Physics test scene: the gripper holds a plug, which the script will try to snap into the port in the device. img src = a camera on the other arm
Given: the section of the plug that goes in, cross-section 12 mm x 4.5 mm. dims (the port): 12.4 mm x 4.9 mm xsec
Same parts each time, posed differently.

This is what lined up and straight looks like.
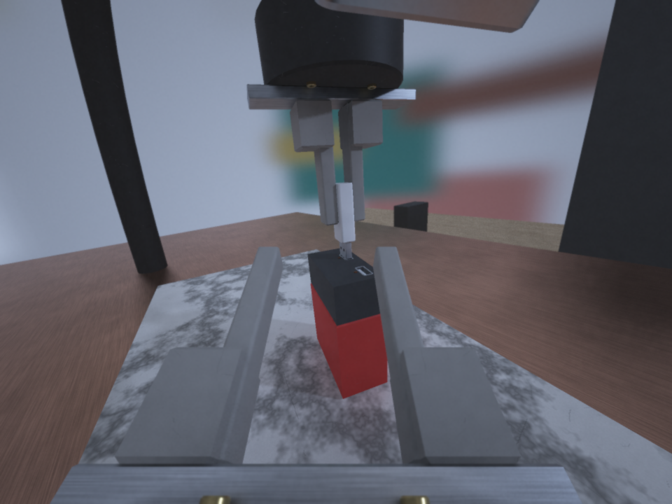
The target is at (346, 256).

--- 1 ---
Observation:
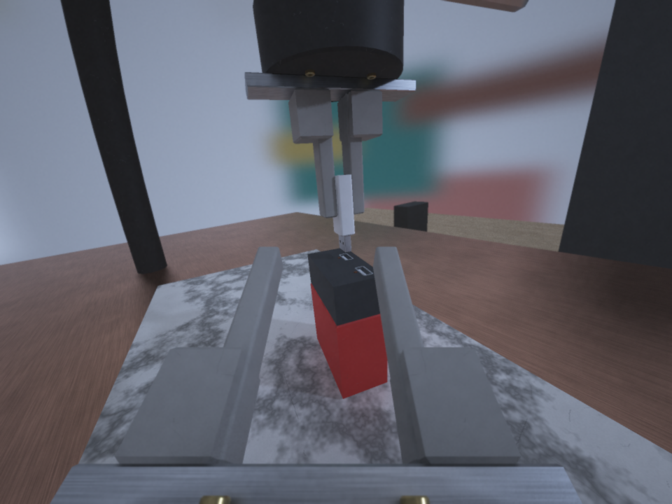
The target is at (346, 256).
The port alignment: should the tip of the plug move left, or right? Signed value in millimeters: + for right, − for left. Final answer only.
0.1

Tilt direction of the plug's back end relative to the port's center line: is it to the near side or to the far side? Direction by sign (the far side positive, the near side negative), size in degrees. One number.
0

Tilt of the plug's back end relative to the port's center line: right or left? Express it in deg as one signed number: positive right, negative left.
0
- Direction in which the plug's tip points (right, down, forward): [0.08, 0.95, 0.31]
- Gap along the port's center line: 5.3 mm

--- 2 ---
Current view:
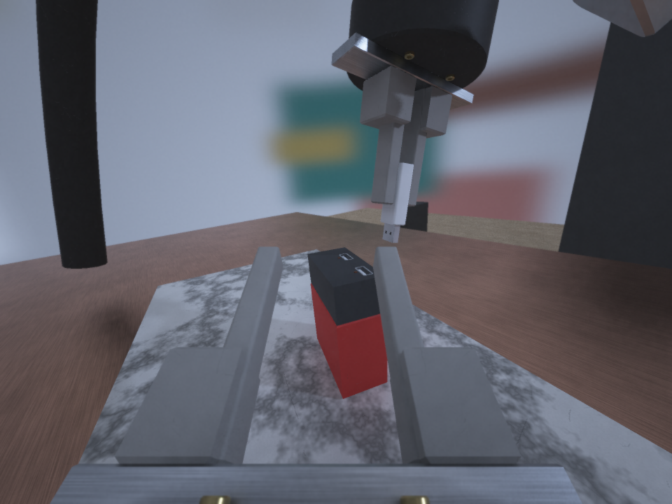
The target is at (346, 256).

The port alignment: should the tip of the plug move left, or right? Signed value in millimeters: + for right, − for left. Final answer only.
-30.6

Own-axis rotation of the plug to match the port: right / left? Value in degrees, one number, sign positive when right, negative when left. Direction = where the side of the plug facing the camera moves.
-3

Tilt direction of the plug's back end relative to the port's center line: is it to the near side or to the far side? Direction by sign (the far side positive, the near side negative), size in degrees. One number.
6

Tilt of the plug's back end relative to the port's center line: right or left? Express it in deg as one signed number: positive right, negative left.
9
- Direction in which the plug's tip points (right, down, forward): [-0.08, 0.97, 0.23]
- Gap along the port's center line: 9.5 mm

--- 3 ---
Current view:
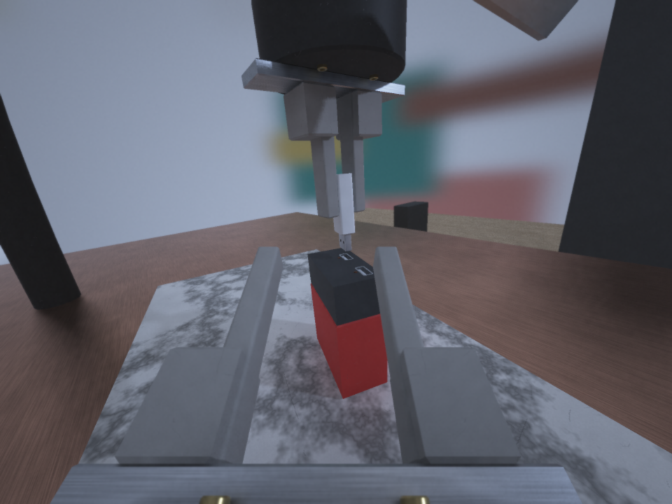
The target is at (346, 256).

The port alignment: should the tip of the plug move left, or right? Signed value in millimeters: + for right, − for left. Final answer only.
-0.1

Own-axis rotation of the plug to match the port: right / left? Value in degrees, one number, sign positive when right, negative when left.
0

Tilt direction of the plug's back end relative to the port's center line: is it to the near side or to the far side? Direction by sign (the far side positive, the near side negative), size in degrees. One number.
0

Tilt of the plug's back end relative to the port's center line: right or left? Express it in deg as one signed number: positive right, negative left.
0
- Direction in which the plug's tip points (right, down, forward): [0.08, 0.95, 0.32]
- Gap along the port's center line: 6.0 mm

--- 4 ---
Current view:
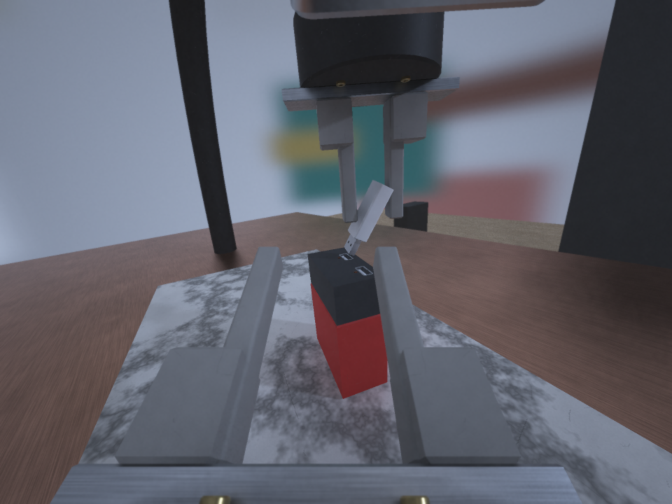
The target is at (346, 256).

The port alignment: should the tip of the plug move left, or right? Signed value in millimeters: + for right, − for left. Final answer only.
-2.2

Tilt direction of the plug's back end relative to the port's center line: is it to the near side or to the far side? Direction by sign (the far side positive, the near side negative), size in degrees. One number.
0

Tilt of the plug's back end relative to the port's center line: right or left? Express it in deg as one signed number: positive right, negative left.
29
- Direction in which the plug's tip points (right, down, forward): [-0.42, 0.86, 0.30]
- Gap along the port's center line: 3.9 mm

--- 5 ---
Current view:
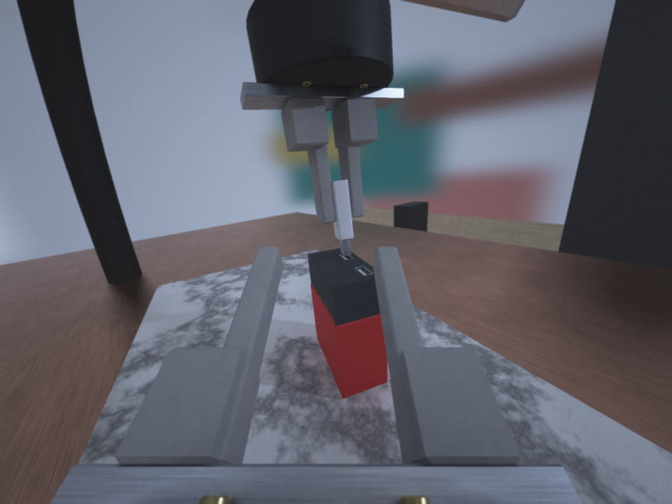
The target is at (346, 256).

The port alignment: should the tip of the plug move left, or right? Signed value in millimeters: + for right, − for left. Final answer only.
-0.1

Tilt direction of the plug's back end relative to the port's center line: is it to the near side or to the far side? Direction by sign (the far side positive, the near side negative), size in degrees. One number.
2

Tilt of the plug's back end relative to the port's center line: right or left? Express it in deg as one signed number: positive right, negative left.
-3
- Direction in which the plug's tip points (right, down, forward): [0.12, 0.95, 0.28]
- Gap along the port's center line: 2.2 mm

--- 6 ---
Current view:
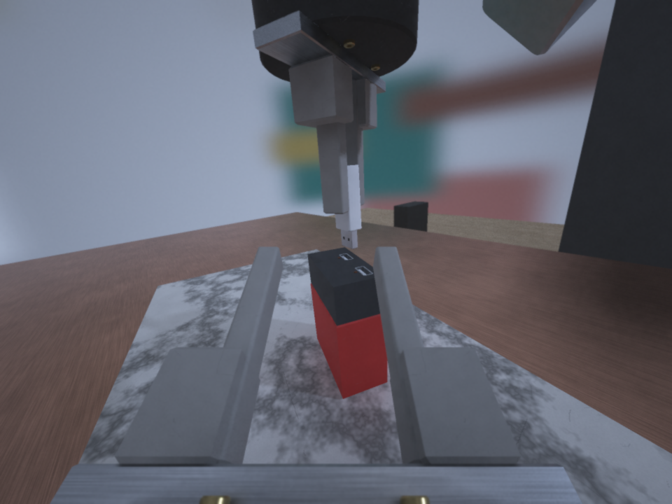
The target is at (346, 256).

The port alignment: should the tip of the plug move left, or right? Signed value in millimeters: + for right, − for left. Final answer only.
-2.9

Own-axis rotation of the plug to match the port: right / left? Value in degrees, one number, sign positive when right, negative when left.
-13

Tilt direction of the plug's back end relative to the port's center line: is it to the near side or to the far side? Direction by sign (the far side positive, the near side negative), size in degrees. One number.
0

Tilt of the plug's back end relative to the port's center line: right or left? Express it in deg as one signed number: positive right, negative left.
0
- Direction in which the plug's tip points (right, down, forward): [0.08, 0.95, 0.31]
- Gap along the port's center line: 10.3 mm

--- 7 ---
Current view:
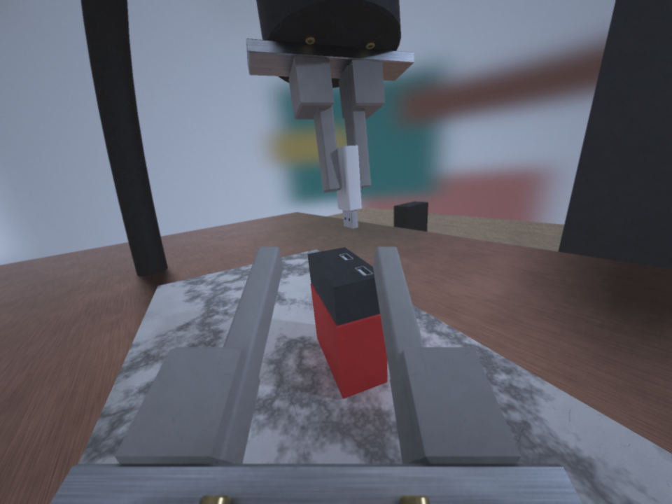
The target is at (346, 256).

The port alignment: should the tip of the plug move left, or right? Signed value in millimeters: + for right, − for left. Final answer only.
-4.6

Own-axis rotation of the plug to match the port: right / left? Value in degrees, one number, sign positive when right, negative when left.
-8

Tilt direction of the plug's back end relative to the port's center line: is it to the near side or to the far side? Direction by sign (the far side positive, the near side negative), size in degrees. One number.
-1

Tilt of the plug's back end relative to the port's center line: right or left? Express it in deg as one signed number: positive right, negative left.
-1
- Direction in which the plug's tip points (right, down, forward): [0.09, 0.94, 0.32]
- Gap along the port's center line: 21.2 mm
